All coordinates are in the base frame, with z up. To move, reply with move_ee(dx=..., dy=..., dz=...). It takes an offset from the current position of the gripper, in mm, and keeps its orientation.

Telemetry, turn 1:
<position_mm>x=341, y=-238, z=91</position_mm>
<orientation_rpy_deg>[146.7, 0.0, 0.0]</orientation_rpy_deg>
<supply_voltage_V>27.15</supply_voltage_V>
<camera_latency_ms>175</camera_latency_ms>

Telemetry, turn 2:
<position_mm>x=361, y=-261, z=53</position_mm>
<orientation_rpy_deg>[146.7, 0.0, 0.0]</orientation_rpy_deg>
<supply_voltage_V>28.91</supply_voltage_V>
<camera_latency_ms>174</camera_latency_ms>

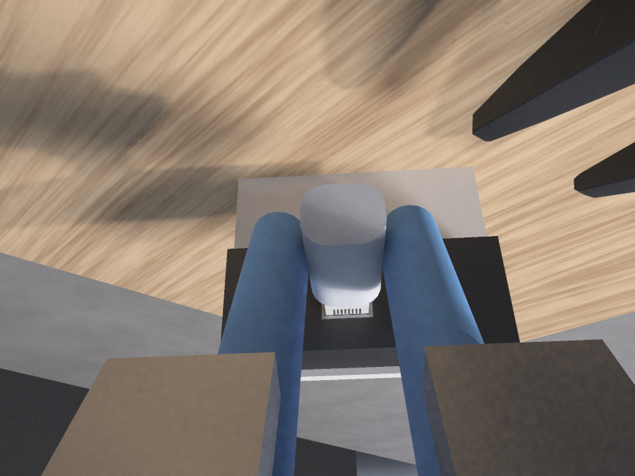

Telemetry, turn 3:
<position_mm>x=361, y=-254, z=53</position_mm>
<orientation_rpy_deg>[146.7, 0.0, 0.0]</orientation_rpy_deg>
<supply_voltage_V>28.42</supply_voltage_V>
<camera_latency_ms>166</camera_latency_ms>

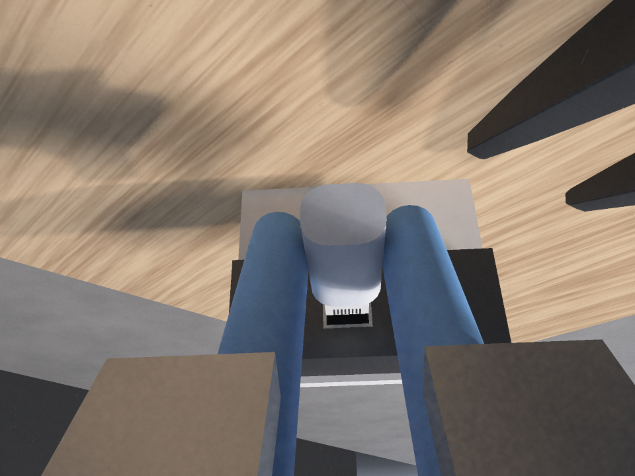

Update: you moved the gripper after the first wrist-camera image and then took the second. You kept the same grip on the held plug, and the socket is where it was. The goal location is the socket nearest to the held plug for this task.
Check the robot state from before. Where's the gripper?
x=361, y=-254, z=53
